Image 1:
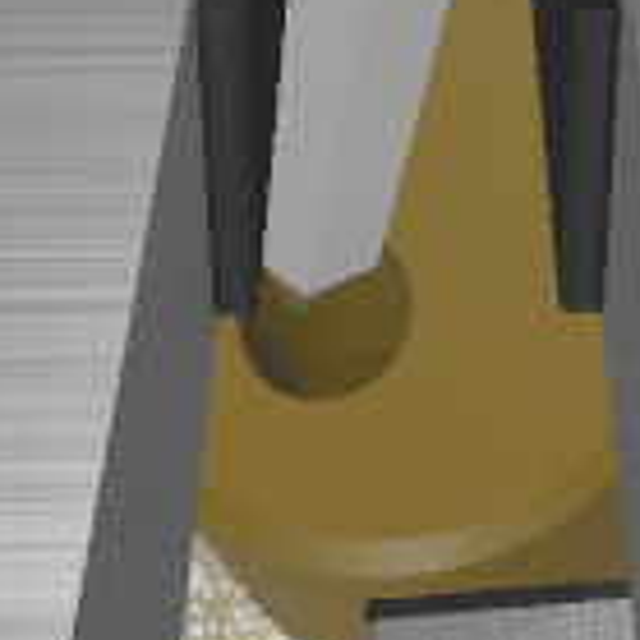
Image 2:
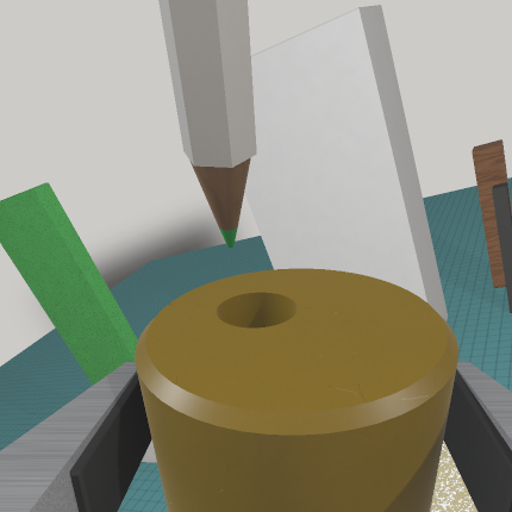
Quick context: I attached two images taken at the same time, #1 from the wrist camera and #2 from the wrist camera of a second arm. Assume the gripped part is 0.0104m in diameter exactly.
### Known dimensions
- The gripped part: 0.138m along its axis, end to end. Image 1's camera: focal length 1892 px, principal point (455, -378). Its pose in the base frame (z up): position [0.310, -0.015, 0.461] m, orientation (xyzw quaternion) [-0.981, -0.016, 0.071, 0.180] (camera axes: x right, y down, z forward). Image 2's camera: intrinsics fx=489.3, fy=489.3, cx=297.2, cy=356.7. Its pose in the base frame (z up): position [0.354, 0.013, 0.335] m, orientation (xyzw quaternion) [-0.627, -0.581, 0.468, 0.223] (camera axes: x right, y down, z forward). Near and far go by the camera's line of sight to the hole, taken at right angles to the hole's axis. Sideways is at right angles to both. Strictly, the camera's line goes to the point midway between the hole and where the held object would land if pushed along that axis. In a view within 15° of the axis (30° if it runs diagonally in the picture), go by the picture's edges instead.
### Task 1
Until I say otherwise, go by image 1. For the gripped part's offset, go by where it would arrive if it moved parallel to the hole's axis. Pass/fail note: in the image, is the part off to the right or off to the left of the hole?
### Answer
Off to the left
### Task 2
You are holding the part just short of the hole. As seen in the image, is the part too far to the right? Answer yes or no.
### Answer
No
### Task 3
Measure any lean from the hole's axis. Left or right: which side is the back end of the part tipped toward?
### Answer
Right
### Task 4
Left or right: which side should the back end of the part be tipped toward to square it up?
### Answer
Left
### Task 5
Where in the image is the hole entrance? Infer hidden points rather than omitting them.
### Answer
(324, 309)
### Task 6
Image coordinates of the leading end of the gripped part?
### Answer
(298, 304)
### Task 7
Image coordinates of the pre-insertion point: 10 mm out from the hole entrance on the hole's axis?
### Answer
(302, 262)
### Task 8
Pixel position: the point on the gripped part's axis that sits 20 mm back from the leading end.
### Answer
(320, 189)
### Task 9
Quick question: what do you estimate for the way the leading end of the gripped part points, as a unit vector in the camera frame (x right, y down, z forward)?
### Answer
[-0.14, 0.64, 0.75]
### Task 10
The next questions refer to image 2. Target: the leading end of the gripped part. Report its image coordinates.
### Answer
(230, 245)
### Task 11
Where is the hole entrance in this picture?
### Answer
(257, 308)
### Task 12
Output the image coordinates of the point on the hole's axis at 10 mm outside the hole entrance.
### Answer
(253, 253)
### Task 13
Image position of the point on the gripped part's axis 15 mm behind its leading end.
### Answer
(220, 153)
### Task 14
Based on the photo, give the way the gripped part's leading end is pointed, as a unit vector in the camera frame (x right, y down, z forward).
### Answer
[0.00, 0.70, 0.71]
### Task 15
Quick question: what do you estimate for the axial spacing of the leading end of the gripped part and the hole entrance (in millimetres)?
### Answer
11.3
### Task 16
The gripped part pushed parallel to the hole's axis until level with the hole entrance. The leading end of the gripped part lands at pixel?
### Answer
(236, 309)
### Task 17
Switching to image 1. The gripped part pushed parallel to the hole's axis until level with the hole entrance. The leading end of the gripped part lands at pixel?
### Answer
(323, 355)
